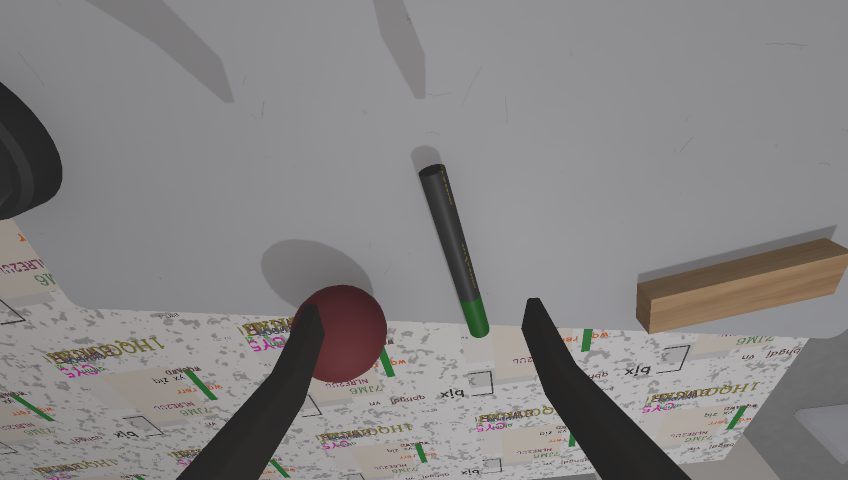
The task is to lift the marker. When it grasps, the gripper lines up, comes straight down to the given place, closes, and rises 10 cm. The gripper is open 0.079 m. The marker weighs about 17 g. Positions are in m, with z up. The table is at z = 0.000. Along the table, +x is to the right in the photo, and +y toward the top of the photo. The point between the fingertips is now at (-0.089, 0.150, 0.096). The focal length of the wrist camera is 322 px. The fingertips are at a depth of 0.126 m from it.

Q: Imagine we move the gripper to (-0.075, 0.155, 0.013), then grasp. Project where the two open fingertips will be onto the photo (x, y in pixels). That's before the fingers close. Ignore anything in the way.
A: (378, 209) and (510, 206)

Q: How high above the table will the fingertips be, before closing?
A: 0.013 m

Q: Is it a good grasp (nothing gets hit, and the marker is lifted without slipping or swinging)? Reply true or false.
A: false

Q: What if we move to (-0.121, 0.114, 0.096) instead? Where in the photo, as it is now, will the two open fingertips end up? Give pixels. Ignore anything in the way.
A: (264, 378) and (441, 372)

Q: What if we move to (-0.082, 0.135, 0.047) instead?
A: (361, 271) and (507, 267)

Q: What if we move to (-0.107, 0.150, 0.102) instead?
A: (269, 334) and (481, 327)

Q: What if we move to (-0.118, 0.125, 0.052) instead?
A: (296, 292) and (441, 288)

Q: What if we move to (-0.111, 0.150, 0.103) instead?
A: (256, 334) and (470, 328)

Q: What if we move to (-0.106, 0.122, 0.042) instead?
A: (322, 283) and (459, 279)

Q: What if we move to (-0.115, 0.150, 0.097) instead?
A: (253, 324) and (459, 318)

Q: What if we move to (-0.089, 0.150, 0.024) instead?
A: (352, 226) and (488, 222)
